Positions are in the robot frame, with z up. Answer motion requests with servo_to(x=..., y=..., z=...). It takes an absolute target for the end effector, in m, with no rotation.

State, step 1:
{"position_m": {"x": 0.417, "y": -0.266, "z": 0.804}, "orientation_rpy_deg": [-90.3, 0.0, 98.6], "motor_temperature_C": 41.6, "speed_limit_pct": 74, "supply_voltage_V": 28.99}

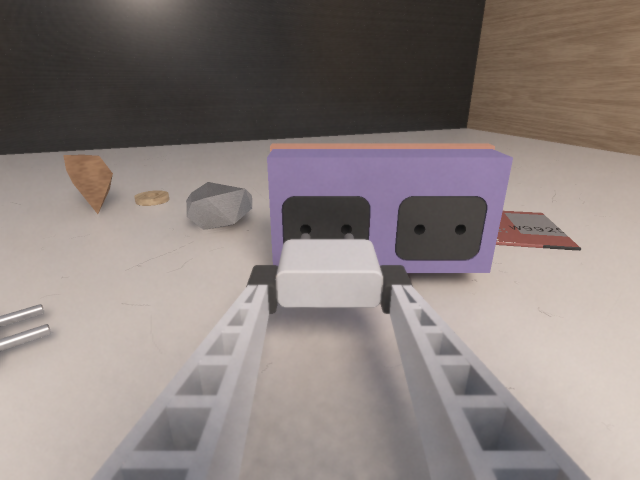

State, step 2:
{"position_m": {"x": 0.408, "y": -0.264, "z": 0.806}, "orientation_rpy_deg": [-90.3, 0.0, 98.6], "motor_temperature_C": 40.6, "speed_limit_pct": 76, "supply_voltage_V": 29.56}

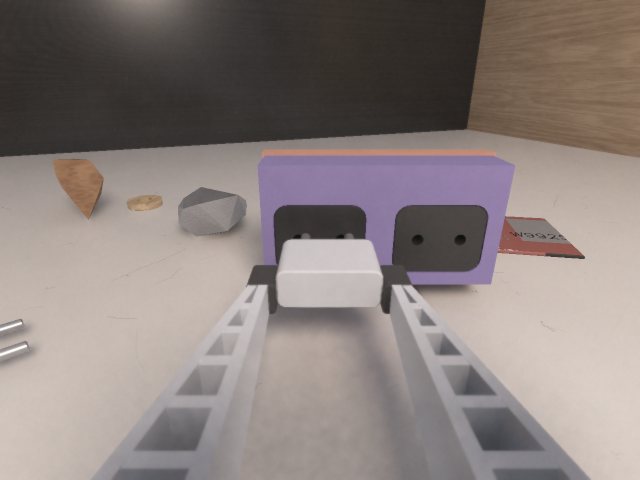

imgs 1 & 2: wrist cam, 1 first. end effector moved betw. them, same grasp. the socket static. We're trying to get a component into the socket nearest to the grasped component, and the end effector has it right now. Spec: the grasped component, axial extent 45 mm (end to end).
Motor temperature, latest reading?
40.6 C

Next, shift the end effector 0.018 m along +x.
servo_to(x=0.426, y=-0.264, z=0.806)
